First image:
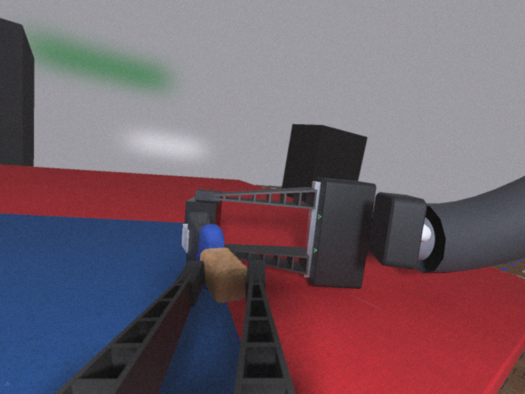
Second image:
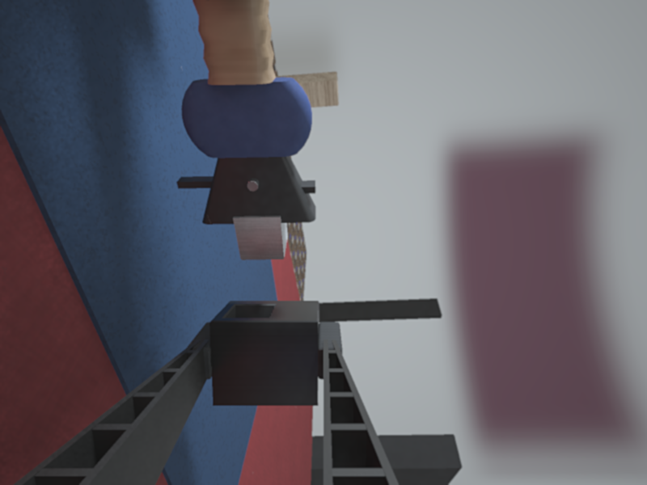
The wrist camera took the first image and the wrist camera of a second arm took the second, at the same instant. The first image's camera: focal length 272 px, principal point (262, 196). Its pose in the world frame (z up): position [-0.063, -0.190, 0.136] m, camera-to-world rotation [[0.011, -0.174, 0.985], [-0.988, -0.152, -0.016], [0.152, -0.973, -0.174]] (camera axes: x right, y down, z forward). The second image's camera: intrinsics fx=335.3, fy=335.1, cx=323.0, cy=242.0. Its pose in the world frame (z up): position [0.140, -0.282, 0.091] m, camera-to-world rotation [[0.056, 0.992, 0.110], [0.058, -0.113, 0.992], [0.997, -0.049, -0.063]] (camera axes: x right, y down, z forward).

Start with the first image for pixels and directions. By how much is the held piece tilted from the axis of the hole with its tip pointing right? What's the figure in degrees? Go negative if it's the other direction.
-26.3
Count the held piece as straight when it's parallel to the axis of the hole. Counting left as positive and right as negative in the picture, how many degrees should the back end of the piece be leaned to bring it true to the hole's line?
26.3°
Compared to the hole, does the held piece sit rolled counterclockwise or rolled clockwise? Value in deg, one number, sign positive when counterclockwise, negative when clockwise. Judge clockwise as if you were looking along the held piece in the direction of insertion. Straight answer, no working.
0.6
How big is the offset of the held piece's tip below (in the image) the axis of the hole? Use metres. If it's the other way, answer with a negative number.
-0.0069
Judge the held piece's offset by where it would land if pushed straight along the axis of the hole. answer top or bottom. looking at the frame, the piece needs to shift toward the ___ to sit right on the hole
bottom
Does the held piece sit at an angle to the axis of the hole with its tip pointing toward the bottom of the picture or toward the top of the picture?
Up
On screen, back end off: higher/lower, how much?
Lower, 3.3°
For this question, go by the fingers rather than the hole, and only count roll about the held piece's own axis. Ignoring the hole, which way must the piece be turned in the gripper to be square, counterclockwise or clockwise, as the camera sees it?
It must be turned counterclockwise in the gripper.
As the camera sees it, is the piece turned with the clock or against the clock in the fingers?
with
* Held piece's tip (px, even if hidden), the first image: (192, 233)
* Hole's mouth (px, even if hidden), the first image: (200, 233)
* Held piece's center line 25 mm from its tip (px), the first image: (199, 243)
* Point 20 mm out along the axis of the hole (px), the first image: (194, 239)
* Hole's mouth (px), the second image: (250, 310)
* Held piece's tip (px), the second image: (265, 248)
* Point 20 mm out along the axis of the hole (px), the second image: (249, 265)
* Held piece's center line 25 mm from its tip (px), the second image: (258, 195)
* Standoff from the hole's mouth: 0.0276 m
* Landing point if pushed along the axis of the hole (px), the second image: (266, 310)
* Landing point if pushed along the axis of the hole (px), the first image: (200, 226)
